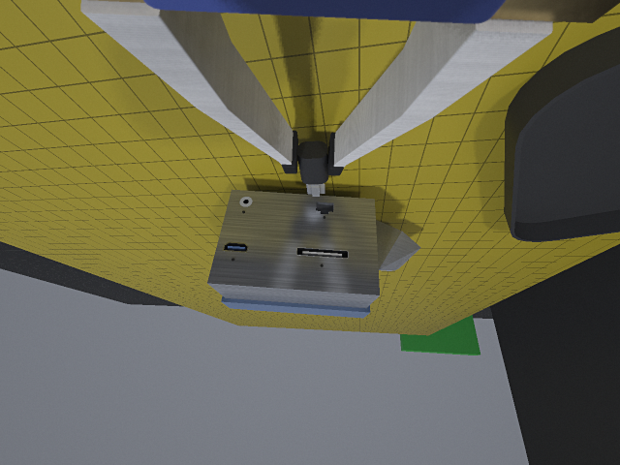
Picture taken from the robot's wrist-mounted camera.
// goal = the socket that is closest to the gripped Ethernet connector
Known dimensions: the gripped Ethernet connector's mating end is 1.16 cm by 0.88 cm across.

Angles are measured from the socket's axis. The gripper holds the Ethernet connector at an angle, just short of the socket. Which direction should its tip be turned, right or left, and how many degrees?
Left, 5.1 degrees
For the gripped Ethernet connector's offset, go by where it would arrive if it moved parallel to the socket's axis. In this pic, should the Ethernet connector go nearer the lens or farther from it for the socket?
Nearer
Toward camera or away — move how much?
7.2 mm toward the camera.
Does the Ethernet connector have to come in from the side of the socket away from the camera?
Yes
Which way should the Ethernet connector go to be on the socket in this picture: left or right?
right
